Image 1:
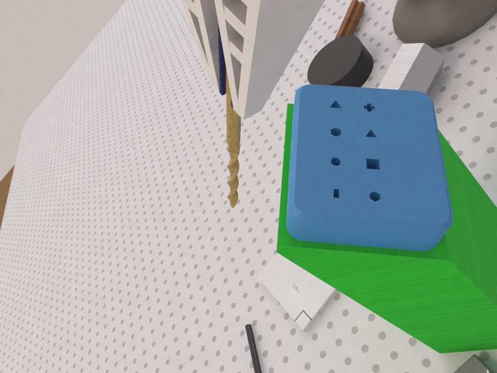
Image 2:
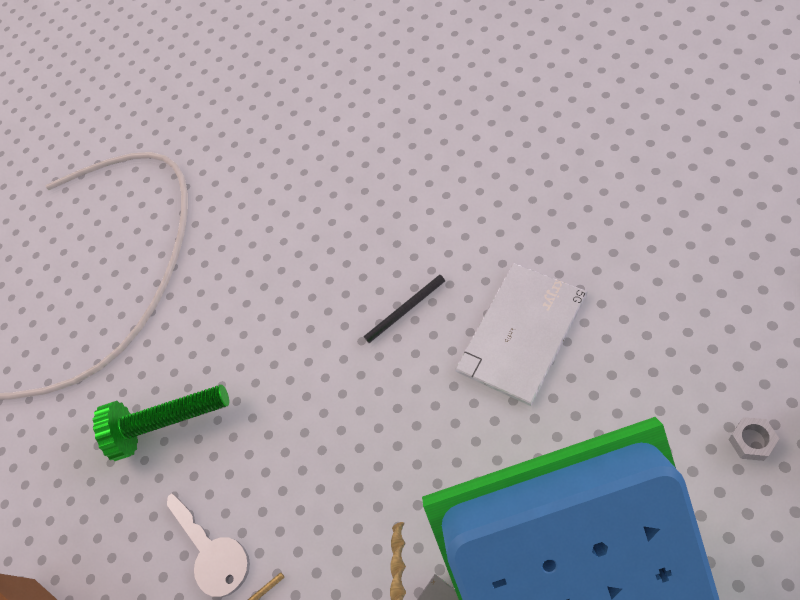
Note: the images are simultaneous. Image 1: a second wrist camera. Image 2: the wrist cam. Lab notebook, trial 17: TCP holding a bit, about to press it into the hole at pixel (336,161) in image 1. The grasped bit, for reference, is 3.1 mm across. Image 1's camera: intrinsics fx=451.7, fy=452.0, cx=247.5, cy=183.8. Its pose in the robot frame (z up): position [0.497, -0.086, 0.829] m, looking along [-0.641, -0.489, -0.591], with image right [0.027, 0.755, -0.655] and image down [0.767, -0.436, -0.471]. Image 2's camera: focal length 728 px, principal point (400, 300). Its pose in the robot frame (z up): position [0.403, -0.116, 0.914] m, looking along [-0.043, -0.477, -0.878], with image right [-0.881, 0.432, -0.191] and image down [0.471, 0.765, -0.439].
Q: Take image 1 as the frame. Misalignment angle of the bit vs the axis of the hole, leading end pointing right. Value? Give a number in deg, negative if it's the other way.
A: -3

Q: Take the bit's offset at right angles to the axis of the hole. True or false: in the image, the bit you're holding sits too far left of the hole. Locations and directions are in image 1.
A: True

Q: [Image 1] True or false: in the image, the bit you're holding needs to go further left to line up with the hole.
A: False

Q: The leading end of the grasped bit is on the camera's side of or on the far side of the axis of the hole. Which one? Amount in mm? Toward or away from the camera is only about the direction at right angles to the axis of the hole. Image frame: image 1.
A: Camera's side, 29.7 mm

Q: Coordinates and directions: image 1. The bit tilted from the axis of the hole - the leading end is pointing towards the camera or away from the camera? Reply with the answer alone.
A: Away
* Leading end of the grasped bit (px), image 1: (232, 203)
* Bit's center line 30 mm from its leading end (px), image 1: (233, 139)
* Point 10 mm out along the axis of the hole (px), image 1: (341, 142)
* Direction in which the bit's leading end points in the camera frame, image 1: [-0.04, 0.50, 0.86]
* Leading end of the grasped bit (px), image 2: (398, 525)
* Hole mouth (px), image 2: (549, 566)
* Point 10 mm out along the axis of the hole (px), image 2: (559, 591)
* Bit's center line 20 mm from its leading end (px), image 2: (398, 586)
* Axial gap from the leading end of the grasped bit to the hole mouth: 14.7 mm
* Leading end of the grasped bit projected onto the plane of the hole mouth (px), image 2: (396, 493)
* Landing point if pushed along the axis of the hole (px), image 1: (234, 228)
